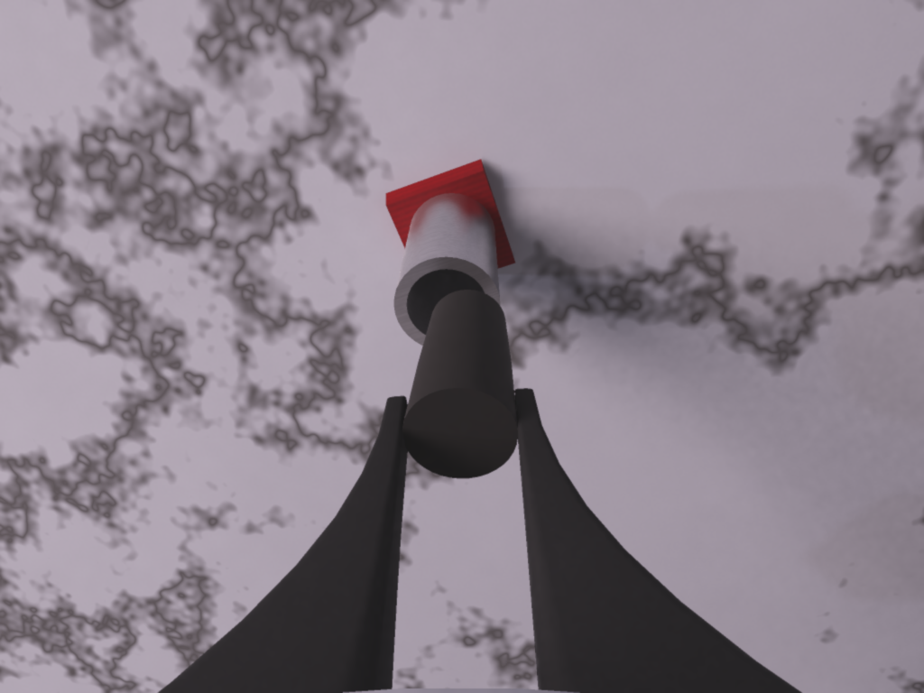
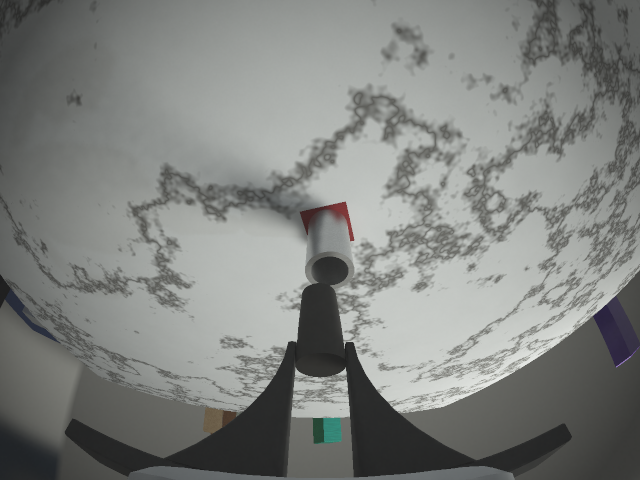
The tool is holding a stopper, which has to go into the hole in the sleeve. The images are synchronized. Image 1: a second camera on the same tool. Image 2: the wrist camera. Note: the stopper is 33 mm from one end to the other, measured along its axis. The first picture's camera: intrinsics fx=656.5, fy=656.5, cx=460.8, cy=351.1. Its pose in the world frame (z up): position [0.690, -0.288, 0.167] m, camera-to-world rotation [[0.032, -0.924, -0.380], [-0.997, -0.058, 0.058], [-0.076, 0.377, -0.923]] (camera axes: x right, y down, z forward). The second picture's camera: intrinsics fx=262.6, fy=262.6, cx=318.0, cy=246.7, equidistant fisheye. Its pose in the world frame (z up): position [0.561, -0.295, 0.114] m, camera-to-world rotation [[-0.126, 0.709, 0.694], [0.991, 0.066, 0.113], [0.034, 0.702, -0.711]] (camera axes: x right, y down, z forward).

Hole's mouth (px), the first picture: (447, 306)
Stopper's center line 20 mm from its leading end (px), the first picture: (463, 384)
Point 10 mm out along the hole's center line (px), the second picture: (330, 287)
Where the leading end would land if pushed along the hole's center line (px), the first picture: (468, 293)
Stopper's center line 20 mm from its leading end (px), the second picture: (320, 335)
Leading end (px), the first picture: (468, 323)

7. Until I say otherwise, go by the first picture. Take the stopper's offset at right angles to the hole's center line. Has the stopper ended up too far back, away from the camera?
No

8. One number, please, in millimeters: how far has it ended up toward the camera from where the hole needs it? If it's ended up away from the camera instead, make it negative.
+3.1 mm
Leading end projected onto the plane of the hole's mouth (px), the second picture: (319, 275)
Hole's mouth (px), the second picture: (329, 271)
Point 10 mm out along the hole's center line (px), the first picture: (445, 330)
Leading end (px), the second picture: (318, 295)

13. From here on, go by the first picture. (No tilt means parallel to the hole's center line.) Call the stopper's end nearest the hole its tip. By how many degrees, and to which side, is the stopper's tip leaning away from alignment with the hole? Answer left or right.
2 degrees, right

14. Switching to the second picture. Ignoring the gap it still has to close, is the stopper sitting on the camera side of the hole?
No

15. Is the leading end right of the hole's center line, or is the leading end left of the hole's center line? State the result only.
Left

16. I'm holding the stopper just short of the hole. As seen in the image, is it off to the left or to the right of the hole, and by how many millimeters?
To the left, 4.7 mm
